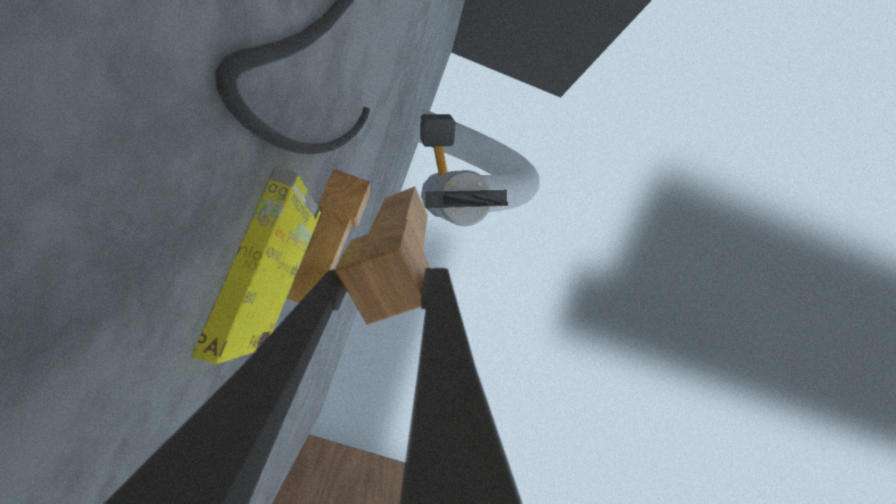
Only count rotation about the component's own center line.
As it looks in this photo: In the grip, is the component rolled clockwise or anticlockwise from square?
anticlockwise
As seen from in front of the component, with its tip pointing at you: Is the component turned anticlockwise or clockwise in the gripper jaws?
clockwise
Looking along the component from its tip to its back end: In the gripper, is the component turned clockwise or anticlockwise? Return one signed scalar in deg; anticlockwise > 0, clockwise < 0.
-20
